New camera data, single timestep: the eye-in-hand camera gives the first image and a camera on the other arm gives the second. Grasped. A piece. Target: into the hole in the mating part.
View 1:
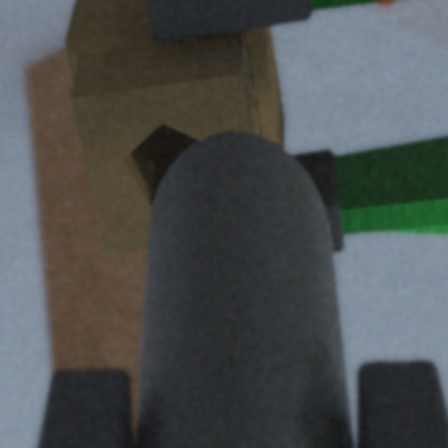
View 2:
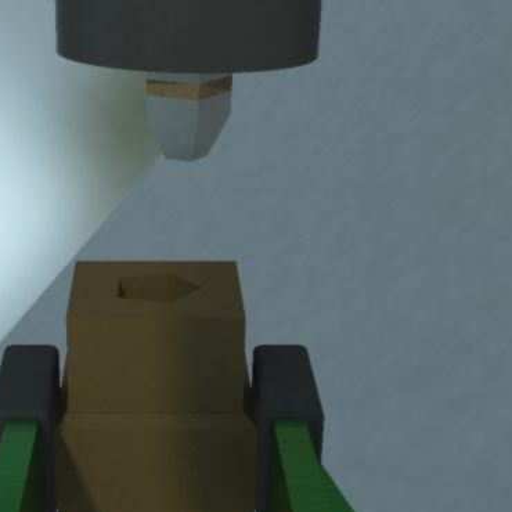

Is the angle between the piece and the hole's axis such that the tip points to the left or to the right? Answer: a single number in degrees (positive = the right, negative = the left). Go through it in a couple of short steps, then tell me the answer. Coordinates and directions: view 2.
Tip at (184, 155)
10 mm back along its center line: (186, 48)
If it were straight, that would be at (185, 47)
The difference has a component of 1.4 px to the right
At about 10.89 px/mm, that's 1.4 / 10.89 = 0.1 mm
Its tail end leans asin(0.1 / 10) = 1° that way, so its tip points to the left
Answer: -1
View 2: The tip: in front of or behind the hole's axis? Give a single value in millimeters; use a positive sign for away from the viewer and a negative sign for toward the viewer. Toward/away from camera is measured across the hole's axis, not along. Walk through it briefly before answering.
View 2: tip at (184, 155), hole at (155, 287)
View 1: tip at (239, 206), hole at (170, 167)
Let g be the gap along the axis, d the offset away from view 2's camera, and s the offset to the right in view 2
s ≈ 2.8 mm
In view 2 it looks 12.6 mm out along the axis: 0.94 g + 0.34 d = 12.6
In view 1 it looks 6.9 mm across the axis (right is positive): -0.96 d - 0.27 s = 6.9
Solving: g = 16.3 mm, d = -8.0 mm
Answer: -8.0
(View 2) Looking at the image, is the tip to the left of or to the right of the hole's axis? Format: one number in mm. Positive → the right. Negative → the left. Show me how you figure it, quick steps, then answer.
Tip at (184, 155), hole at (155, 287)
Gap along the axis ≈ 16.3 mm
Pushed straight in, it lands at (182, 314)
Its miss has a component of 26.8 px to the right
Scale that way ≈ 9.63 px/mm
Offset = 26.8 / 9.63 = 2.8 mm
Answer: +2.8
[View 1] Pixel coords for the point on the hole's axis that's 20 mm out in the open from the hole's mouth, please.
(159, 261)
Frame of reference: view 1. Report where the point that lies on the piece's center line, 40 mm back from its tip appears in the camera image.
(245, 436)
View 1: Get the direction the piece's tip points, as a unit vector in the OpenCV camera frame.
[0.01, -0.57, 0.82]
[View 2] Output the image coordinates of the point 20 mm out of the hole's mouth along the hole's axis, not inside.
(155, 98)
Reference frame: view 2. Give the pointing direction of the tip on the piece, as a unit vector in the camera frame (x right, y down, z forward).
[-0.01, 0.88, 0.47]
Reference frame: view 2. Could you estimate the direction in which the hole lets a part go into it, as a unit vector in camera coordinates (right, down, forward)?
[0.00, 0.90, 0.44]
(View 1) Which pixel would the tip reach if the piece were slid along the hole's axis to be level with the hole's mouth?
(243, 132)
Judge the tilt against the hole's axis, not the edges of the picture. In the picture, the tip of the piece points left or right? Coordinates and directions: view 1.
left
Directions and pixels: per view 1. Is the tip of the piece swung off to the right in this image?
No.
